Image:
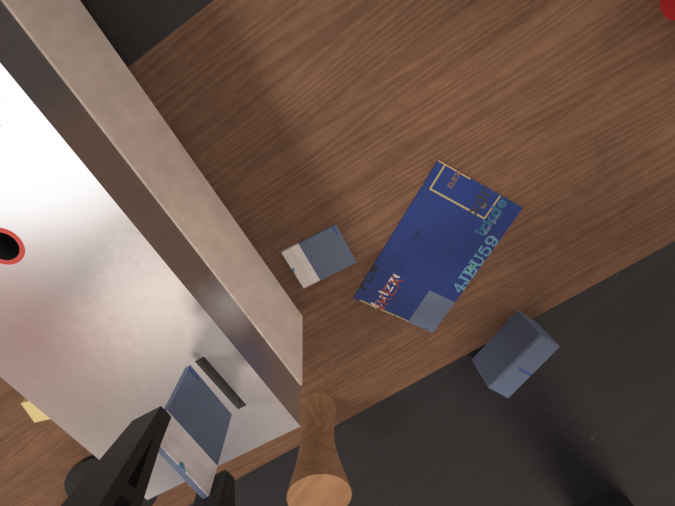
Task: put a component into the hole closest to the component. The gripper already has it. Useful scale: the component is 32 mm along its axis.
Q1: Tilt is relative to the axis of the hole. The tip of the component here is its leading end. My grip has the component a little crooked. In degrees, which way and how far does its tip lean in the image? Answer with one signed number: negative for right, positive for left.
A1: -3°
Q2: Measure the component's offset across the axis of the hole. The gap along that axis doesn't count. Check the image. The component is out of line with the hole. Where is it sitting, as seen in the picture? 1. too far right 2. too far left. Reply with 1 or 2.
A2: 2
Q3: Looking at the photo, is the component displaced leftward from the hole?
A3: Yes
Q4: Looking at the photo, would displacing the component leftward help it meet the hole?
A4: No
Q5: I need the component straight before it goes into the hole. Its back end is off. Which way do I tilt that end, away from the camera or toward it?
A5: Away from the camera.
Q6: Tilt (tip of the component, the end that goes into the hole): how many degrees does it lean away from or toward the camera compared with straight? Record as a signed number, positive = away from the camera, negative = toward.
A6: 3°
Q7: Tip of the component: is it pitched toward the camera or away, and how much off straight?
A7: Away, 3°
